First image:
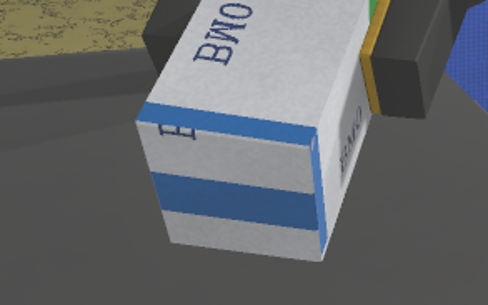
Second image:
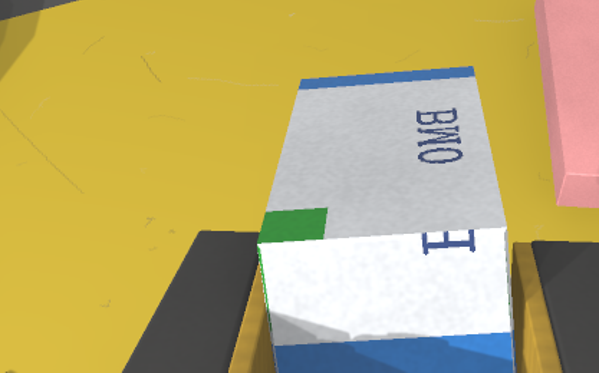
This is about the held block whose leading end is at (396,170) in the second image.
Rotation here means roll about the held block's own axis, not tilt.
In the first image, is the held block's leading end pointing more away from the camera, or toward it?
Toward
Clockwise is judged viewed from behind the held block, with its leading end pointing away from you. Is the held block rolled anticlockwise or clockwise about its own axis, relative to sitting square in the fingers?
Anticlockwise
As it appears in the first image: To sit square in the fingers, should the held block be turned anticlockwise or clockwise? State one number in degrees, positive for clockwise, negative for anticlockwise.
-6
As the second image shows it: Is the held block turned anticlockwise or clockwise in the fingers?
Anticlockwise
